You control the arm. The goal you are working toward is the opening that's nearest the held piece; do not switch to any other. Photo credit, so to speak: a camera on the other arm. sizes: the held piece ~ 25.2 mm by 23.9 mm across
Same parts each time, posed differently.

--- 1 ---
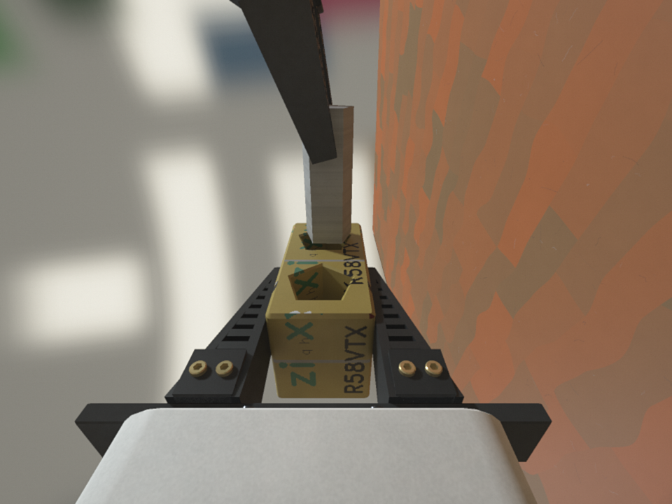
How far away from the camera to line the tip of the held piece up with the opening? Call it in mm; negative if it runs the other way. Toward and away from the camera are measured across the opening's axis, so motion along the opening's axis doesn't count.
0

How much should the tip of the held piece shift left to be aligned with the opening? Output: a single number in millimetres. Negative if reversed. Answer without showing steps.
2

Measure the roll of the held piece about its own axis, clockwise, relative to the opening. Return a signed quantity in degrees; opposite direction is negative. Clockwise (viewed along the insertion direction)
1

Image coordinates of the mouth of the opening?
(324, 238)

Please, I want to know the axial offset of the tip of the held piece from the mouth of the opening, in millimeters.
2

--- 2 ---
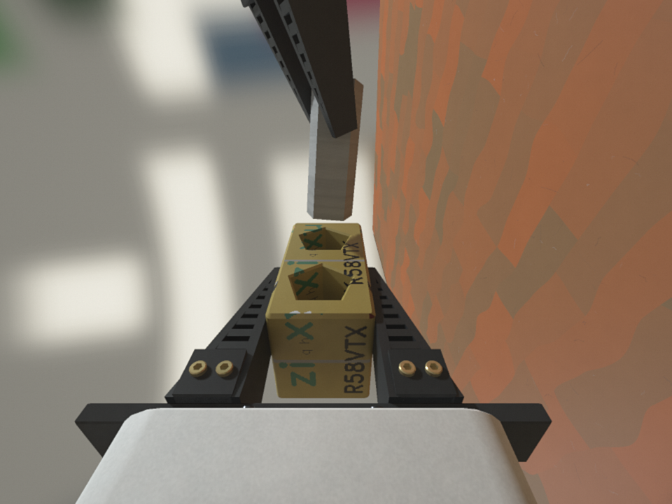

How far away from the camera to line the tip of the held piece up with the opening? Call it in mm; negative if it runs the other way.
-2

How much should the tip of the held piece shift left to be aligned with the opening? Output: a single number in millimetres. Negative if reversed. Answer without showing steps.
3

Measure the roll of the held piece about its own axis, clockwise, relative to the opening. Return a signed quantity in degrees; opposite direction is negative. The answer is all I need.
1

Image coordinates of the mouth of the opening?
(324, 238)

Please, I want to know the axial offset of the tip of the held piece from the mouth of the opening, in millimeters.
13

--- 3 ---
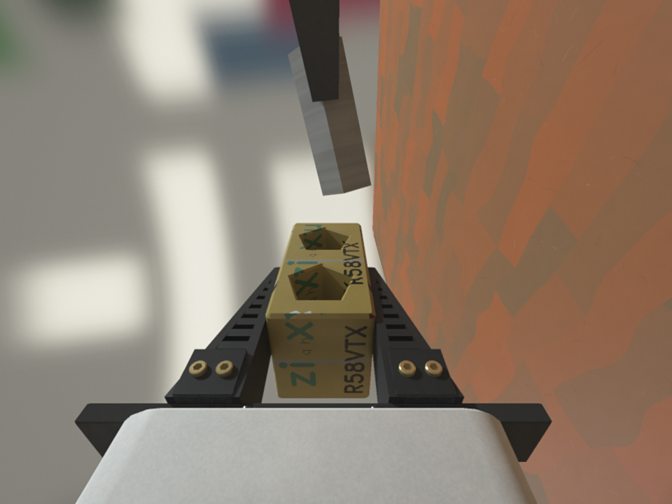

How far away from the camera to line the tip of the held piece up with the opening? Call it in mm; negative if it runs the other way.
1

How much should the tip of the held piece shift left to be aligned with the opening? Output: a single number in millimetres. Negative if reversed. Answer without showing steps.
13

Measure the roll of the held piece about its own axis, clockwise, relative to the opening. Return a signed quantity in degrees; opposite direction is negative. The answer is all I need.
-27

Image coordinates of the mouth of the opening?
(324, 238)

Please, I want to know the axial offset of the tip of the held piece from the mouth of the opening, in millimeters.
28

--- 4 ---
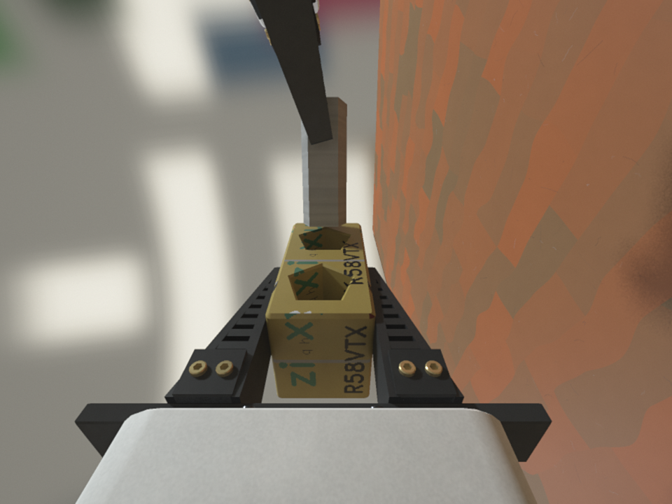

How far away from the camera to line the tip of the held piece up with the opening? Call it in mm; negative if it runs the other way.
-8

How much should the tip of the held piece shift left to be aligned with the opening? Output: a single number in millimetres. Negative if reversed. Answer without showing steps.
0

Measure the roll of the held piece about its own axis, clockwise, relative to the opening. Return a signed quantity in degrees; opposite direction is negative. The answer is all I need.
0

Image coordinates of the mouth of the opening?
(324, 238)

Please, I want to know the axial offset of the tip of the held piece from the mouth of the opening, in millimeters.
5

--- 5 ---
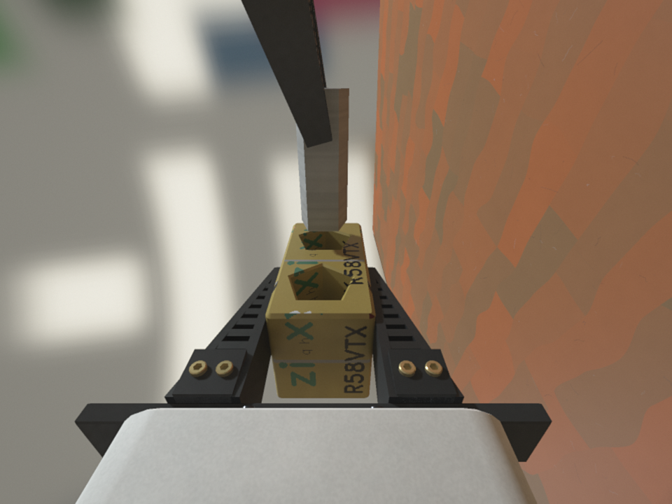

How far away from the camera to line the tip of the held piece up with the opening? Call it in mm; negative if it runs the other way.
0

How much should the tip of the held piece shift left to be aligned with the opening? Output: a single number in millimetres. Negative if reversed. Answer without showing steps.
0

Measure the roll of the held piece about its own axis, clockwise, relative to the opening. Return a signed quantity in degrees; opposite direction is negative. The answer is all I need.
0

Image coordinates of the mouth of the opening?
(324, 238)

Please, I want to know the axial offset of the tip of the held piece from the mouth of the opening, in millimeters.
10
